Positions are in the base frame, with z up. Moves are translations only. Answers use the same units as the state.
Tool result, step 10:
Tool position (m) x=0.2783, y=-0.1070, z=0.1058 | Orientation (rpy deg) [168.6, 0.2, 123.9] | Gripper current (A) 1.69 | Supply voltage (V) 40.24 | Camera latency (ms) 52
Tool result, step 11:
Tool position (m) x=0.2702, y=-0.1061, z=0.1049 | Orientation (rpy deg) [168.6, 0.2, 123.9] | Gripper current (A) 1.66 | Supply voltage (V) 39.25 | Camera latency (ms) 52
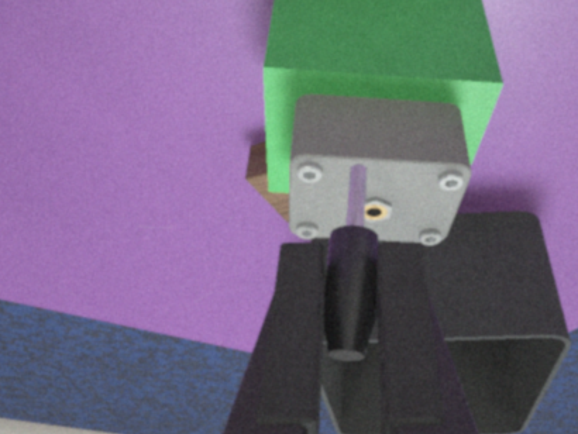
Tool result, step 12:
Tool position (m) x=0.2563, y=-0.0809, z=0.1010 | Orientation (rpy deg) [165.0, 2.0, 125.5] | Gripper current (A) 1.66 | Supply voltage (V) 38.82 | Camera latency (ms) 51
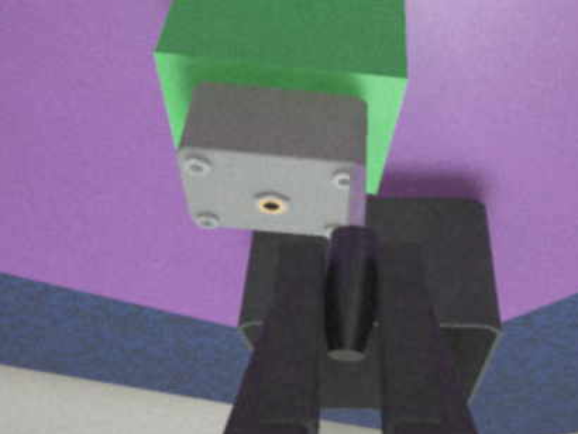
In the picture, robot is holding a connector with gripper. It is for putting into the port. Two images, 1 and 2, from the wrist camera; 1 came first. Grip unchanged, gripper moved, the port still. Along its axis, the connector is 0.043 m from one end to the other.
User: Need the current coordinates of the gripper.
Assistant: x=0.2563, y=-0.0809, z=0.1010
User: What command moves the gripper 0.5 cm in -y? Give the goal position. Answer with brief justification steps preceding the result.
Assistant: Now at x=0.2563, y=-0.0809, z=0.1010
Move by x=0.0000, y=-0.0050, z=0.0000
x: 0.2563 + 0.0000 = 0.2563
y: -0.0809 - 0.0050 = -0.0859
z: 0.1010 + 0.0000 = 0.1010
Answer: x=0.2563, y=-0.0859, z=0.1010
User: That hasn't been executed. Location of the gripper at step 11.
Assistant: x=0.2702, y=-0.1061, z=0.1049
